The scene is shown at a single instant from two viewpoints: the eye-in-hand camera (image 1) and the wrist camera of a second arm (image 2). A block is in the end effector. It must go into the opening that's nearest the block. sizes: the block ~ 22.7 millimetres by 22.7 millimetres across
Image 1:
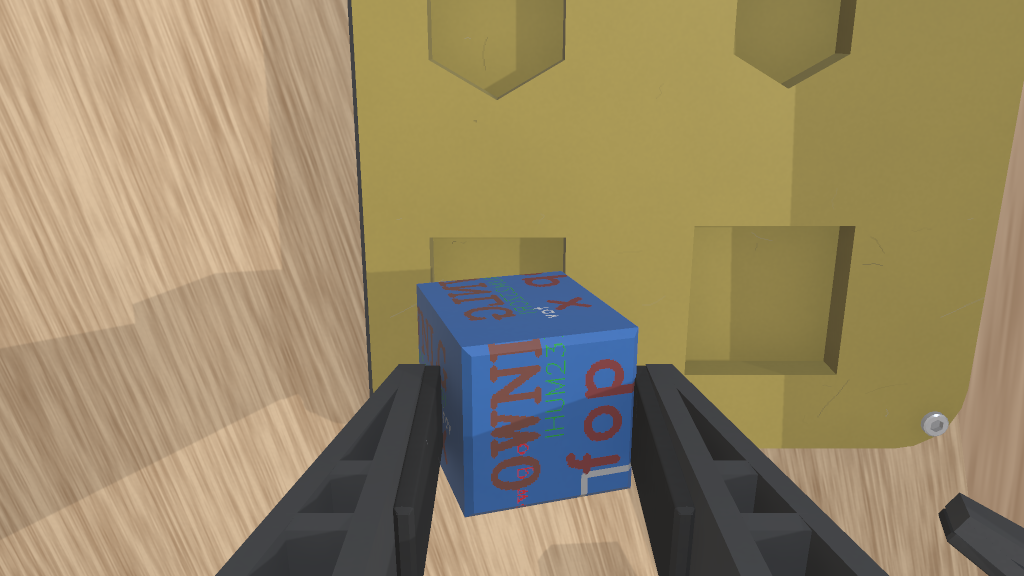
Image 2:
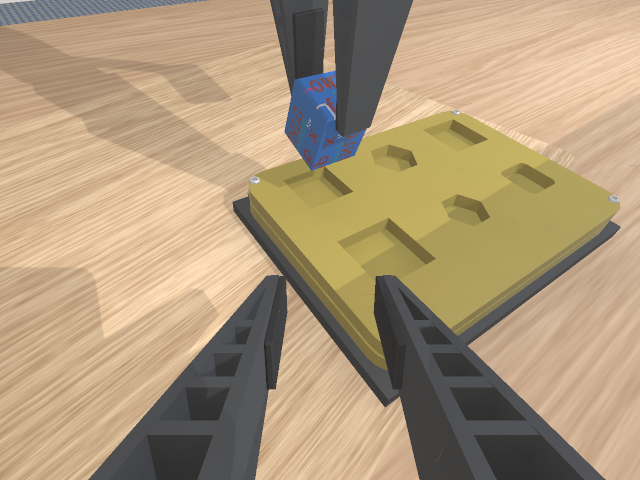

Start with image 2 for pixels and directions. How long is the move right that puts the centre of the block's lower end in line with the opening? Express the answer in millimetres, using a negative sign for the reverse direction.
0.6
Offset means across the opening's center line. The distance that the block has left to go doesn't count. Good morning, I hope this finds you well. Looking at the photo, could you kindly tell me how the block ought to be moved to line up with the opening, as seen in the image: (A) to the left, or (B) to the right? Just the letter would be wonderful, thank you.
B
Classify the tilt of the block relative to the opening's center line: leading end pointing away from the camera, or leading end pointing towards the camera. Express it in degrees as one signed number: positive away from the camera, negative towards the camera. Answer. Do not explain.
14
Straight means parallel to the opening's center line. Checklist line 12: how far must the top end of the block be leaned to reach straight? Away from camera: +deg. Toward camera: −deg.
14°
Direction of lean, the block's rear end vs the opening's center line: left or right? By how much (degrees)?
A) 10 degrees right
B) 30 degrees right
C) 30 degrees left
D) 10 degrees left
A
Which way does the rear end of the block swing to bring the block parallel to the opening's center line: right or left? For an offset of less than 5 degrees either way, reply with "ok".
left
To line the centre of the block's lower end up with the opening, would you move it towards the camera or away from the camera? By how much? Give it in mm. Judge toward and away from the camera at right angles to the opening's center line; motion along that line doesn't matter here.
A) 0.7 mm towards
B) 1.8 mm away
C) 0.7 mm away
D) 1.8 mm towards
A
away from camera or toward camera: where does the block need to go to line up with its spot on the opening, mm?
toward camera, 0.7 mm
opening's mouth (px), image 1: [498, 302]
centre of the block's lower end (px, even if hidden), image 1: [489, 345]
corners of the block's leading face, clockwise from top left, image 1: [421, 287], [553, 275], [551, 398], [426, 415]
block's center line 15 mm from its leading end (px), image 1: [519, 382]
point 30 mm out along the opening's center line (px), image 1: [494, 366]
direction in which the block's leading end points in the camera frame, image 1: [-0.30, -0.28, 0.91]
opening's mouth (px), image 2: [317, 186]
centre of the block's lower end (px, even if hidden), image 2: [319, 145]
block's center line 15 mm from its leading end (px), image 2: [327, 119]
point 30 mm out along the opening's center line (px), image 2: [321, 128]
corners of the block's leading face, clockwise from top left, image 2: [286, 134], [326, 123], [351, 156], [311, 170]
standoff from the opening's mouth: 21.4 mm
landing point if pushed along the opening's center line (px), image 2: [316, 185]
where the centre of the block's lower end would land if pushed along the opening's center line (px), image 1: [492, 302]
